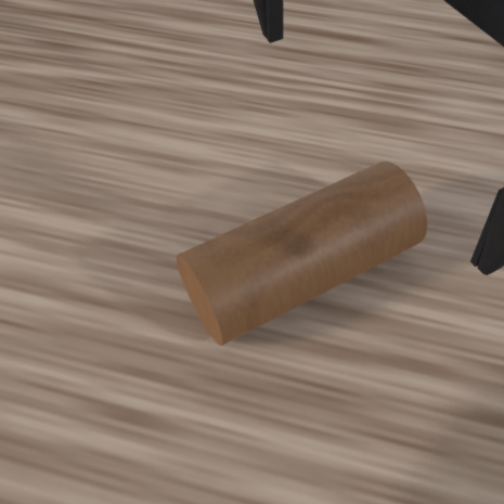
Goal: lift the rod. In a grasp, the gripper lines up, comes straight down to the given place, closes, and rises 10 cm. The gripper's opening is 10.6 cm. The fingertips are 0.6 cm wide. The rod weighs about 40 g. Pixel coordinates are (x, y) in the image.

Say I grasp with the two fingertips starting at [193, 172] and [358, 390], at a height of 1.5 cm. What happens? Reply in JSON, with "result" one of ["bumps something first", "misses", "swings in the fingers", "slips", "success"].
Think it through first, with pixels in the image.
Way in: clear.
The fingers overlap it by 1.8 cm from their tips.
Width at the pads: 3.2 cm
Once gripped, the pads press on it head-on.
Weight: about 40 g
Center of mass: [304, 249], 1.5 cm horizontally from the middle of where it's gripped
The pads can hold that.
Answer: {"result": "success"}
